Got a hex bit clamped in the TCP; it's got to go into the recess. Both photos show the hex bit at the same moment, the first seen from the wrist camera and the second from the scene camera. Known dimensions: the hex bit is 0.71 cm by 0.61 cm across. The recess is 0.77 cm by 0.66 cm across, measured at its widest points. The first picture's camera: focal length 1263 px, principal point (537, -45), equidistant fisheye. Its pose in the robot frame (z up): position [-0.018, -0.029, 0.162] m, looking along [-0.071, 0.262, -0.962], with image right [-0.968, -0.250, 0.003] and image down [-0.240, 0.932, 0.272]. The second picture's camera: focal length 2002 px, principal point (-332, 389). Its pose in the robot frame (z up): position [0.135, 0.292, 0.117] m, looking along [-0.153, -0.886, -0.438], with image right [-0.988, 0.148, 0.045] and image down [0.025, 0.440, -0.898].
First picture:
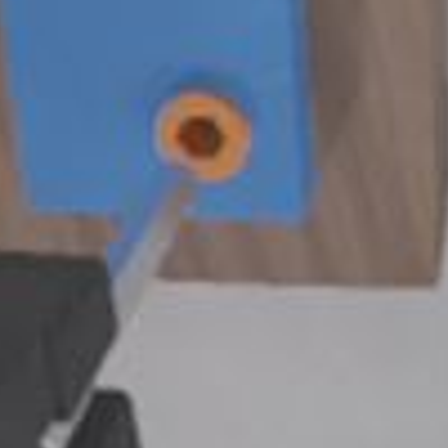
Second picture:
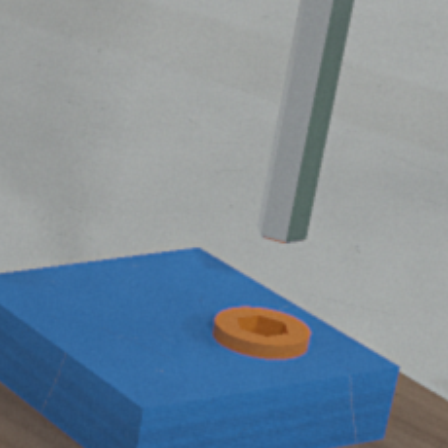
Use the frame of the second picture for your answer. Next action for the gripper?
It's lined up and straight, so push it straight in.
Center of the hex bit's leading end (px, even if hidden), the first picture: (177, 179)
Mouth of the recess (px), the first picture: (200, 137)
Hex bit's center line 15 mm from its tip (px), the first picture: (145, 234)
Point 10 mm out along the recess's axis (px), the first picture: (182, 168)
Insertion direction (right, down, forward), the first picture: [0.00, -0.27, 0.96]
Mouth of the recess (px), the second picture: (262, 325)
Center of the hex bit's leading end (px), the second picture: (281, 235)
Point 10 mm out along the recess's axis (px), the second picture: (275, 259)
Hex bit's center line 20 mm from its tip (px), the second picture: (308, 95)
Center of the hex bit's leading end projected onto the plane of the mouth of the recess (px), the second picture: (263, 325)
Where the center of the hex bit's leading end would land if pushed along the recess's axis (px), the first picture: (202, 137)
